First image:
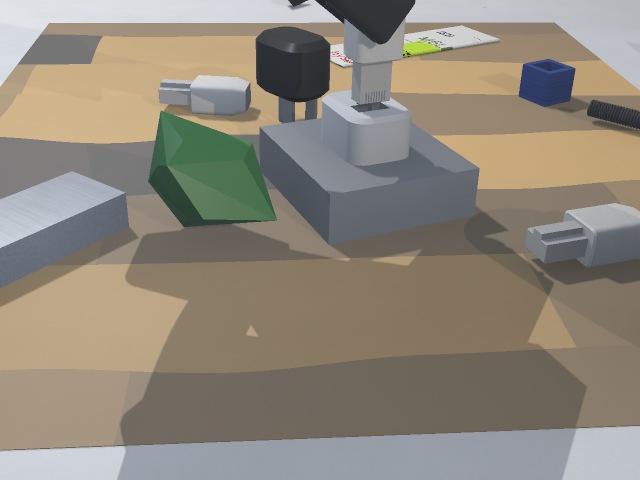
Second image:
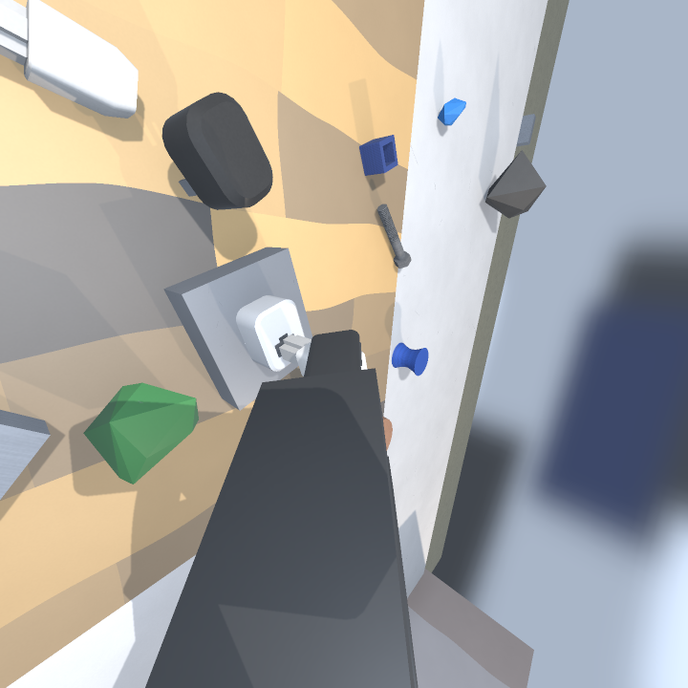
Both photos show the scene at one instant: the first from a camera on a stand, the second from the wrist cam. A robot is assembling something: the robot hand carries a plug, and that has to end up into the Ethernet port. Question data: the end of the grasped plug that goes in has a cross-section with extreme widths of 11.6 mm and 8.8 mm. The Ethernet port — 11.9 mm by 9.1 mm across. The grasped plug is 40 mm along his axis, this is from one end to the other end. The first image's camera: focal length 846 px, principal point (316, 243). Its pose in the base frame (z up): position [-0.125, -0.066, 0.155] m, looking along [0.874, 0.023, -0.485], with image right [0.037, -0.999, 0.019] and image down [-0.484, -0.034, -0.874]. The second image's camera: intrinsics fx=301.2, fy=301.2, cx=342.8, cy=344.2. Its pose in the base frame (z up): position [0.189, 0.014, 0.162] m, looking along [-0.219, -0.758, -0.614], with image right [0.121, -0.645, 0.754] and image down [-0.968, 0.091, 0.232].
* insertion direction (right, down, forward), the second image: [-0.75, -0.23, 0.61]
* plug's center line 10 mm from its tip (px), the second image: (304, 352)
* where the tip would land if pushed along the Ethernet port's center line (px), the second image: (286, 345)
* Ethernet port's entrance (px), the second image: (286, 345)
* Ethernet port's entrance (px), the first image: (369, 107)
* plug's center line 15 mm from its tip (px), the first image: (372, 57)
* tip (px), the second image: (289, 346)
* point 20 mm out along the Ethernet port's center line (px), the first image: (372, 50)
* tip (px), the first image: (370, 99)
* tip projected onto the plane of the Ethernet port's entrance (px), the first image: (370, 107)
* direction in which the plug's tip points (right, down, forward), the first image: [-0.02, 0.87, 0.48]

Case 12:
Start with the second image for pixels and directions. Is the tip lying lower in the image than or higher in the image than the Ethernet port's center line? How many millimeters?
0 mm
